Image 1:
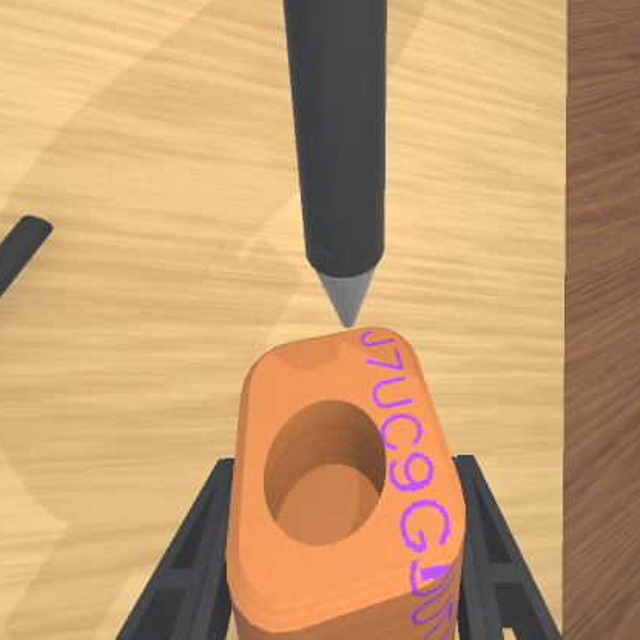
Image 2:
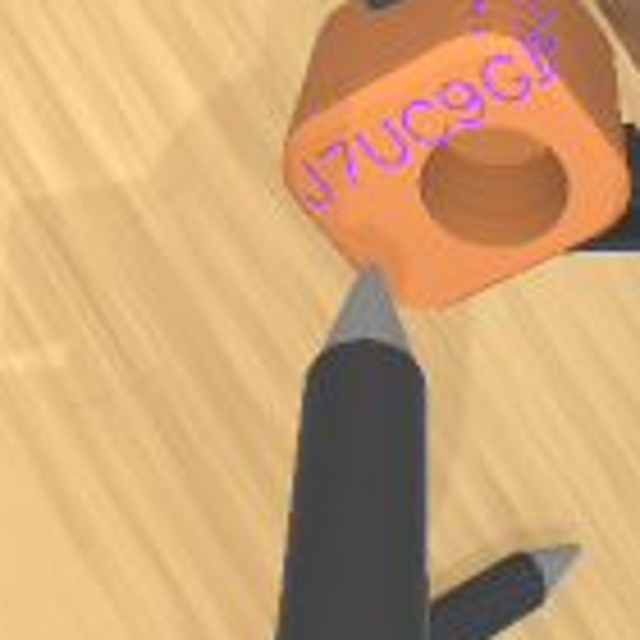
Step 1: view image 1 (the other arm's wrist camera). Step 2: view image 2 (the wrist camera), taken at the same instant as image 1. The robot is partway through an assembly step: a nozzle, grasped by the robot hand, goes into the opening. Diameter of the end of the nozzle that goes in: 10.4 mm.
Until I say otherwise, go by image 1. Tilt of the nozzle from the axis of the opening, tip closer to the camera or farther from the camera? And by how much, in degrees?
6° farther

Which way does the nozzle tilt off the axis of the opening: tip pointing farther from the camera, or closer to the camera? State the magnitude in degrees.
6° farther

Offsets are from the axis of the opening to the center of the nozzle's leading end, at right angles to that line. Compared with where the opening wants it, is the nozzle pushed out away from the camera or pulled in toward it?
Pushed out

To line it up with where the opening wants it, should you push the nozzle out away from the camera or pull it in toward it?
Pull in

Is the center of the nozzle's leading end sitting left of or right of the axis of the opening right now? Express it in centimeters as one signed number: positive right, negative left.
0.43

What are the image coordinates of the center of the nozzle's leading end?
[348, 322]

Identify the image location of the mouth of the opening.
[326, 462]

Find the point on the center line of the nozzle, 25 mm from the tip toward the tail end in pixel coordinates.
[343, 196]

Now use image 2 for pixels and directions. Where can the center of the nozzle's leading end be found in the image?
[370, 270]

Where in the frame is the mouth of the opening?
[493, 188]

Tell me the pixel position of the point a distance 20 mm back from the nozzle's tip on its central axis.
[363, 420]

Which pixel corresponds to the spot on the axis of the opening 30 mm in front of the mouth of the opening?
[484, 404]

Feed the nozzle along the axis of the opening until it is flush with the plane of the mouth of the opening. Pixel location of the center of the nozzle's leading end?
[383, 199]

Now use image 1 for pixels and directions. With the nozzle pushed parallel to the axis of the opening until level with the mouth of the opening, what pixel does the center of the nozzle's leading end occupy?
[350, 374]

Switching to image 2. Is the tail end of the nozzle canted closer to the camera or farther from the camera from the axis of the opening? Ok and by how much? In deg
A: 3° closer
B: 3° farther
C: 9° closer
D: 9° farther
A

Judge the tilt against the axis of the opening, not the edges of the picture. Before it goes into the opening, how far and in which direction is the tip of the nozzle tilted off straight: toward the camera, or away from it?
3° away from the camera
